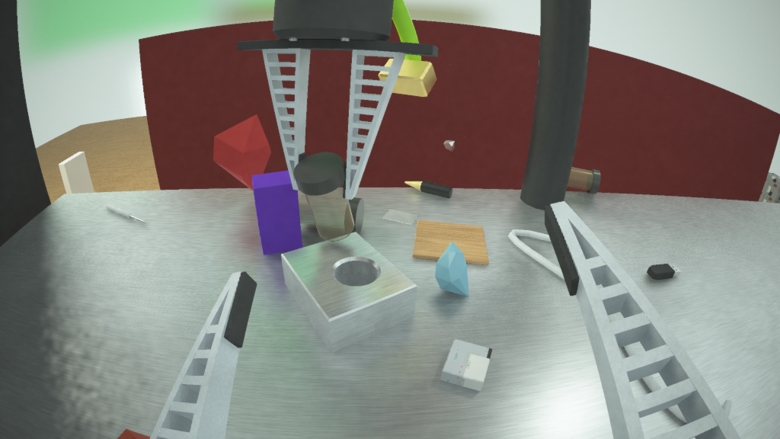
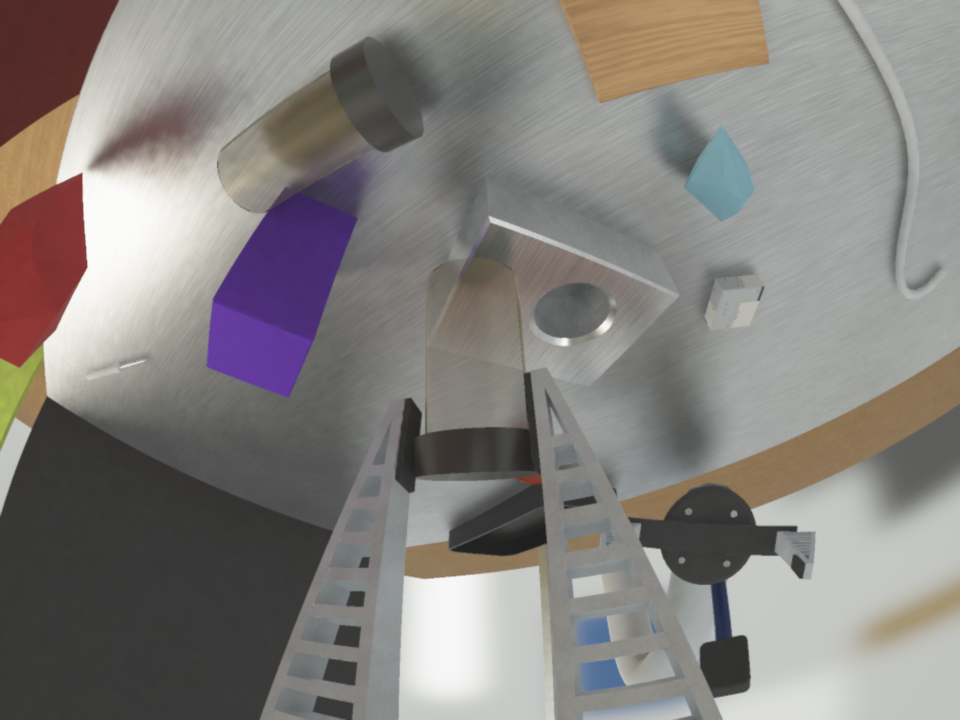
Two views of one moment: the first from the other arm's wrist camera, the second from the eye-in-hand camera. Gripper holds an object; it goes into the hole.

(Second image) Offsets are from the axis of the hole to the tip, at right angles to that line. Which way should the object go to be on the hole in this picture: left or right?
right
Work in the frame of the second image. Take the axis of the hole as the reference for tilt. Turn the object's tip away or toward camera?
away
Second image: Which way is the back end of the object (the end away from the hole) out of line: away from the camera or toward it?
Away from the camera
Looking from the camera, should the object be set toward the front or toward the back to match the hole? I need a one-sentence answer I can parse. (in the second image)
It should be set toward the back.
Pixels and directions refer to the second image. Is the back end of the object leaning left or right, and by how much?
Left, 2°
